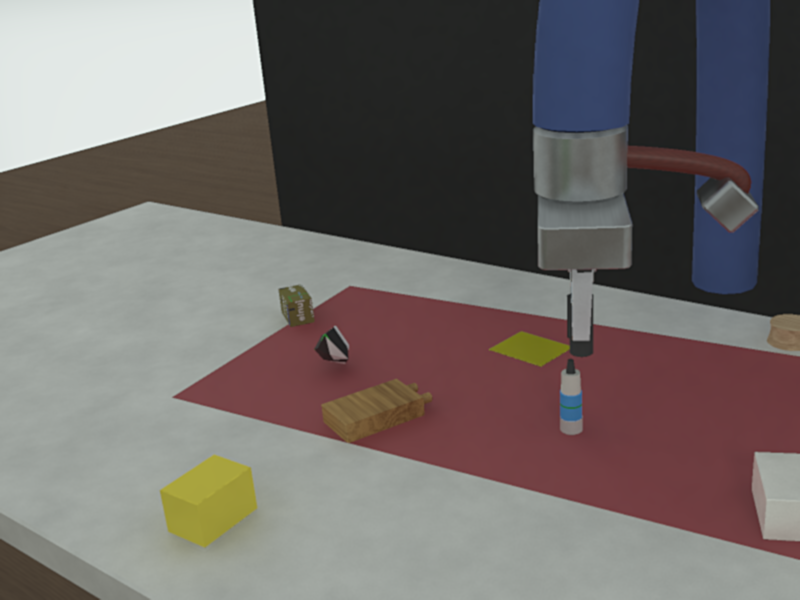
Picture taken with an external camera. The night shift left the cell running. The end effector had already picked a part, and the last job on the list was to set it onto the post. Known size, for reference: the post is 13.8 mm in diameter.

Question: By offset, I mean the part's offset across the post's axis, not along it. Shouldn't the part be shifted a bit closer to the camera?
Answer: Yes

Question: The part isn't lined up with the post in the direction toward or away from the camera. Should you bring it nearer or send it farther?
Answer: Nearer

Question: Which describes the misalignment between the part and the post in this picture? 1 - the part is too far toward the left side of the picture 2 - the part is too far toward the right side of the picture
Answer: 2

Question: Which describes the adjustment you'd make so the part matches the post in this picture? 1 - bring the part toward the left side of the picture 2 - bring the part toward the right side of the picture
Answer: 1

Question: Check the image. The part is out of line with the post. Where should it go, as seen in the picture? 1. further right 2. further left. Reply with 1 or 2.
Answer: 2
